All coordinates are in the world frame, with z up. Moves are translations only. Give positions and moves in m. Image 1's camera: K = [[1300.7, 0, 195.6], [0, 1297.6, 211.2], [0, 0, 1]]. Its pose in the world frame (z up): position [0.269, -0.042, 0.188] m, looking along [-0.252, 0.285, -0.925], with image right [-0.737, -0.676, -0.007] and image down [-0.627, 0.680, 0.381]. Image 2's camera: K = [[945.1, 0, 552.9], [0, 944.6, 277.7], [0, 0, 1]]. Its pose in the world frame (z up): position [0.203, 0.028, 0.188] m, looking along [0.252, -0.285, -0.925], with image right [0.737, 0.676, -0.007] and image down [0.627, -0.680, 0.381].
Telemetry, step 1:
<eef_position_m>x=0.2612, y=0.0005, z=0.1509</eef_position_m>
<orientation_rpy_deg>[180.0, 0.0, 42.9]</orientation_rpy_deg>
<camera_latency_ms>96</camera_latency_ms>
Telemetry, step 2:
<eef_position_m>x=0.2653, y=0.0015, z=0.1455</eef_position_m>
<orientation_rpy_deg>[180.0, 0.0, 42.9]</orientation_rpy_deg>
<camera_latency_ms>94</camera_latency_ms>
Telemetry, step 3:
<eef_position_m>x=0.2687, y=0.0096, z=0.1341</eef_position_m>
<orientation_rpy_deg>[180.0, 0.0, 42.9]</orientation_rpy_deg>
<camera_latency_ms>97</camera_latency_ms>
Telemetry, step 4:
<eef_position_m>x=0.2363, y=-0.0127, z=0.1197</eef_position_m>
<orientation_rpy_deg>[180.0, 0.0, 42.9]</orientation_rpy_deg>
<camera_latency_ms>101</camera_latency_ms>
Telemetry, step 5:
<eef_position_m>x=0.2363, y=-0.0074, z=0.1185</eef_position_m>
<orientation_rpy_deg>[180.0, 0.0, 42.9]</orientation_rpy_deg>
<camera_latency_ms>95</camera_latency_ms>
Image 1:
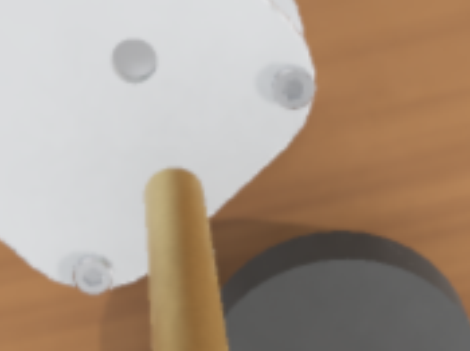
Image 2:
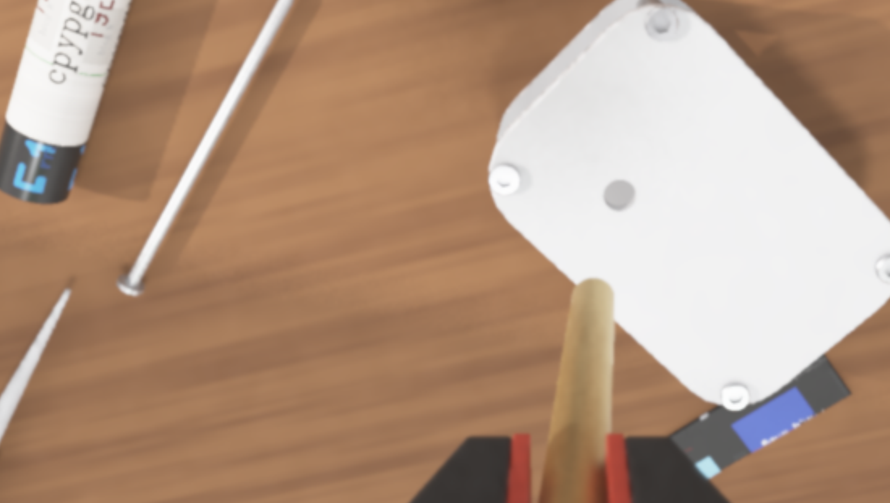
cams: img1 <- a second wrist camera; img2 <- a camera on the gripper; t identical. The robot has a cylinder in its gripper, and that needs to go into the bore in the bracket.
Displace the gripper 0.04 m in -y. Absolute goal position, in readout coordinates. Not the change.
x=0.2363, y=-0.0474, z=0.1185
